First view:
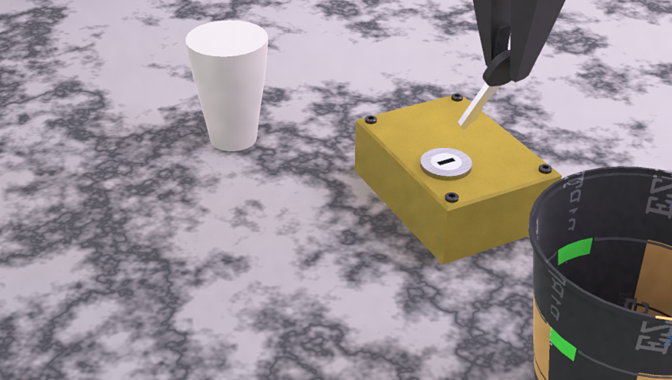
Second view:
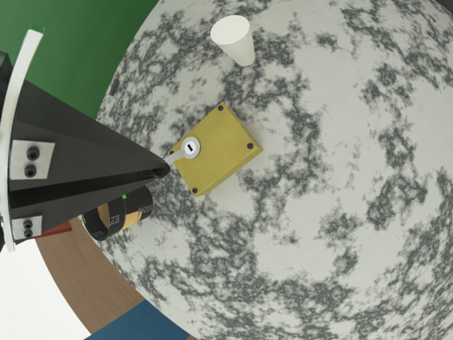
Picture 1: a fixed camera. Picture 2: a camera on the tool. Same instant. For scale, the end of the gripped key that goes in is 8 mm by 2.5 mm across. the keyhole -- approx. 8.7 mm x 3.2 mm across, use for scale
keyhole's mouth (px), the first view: (446, 161)
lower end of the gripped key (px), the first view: (462, 127)
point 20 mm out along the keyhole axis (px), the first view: (449, 124)
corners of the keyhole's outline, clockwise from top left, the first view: (436, 162), (452, 157), (456, 161), (439, 165)
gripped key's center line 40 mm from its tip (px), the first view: (508, 63)
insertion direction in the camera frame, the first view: [-0.01, 0.82, 0.57]
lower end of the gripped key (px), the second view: (184, 151)
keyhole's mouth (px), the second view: (190, 147)
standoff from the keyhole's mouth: 16 mm
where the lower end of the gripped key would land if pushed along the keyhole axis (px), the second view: (193, 153)
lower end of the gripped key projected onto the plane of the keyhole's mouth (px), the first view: (459, 158)

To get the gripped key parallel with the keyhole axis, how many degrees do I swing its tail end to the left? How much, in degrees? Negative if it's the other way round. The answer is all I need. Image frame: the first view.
24

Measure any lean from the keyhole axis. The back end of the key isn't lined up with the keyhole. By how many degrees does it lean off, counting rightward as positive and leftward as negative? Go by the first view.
+24°

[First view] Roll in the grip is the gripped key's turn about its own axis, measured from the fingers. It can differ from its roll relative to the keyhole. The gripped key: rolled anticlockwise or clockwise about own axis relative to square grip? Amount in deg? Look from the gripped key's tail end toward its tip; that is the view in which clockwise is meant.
clockwise, 2°

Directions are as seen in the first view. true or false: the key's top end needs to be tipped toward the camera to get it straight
false

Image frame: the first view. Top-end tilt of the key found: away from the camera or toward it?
The top end is tilted 8° toward the camera.

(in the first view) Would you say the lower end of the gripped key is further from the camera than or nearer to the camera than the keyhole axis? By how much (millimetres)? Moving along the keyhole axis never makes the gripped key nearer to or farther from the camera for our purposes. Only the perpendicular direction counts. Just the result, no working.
further, 4 mm

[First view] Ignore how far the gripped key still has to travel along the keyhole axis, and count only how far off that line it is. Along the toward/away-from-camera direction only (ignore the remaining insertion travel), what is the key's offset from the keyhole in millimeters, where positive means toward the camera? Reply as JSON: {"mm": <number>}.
{"mm": -4}

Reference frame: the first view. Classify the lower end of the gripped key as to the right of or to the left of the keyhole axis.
right

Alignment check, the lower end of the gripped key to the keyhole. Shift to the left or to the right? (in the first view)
left

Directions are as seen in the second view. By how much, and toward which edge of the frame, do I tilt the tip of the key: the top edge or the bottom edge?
25° toward the bottom edge

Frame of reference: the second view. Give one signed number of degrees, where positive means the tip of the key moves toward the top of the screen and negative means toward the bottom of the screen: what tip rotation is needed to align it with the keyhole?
-25

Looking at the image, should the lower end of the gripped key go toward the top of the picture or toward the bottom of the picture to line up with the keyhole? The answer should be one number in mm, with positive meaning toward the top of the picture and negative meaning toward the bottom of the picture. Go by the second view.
5

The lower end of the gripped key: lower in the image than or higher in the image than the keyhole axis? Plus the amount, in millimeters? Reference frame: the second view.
lower, 5 mm

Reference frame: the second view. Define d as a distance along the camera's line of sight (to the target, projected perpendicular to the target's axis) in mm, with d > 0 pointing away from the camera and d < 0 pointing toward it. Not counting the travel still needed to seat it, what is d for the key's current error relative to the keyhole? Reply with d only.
-5

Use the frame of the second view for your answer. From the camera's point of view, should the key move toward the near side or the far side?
Toward the far side.
